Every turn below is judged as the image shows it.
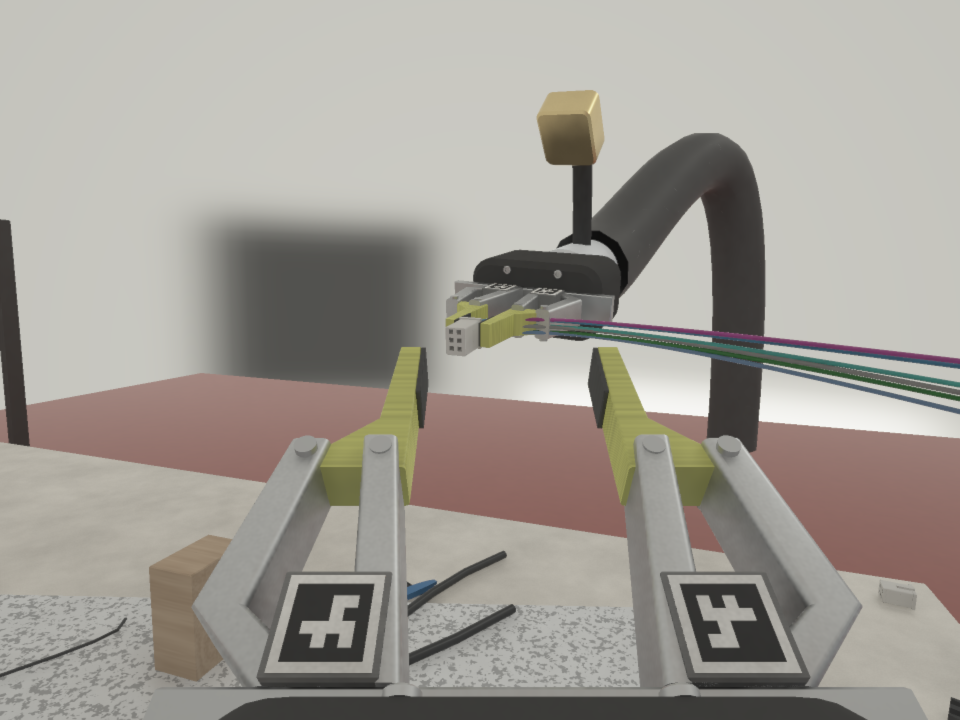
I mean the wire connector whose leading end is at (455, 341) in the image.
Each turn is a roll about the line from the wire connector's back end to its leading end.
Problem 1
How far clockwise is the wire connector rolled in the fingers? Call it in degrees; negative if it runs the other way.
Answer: -2
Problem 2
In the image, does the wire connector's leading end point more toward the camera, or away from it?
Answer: Toward
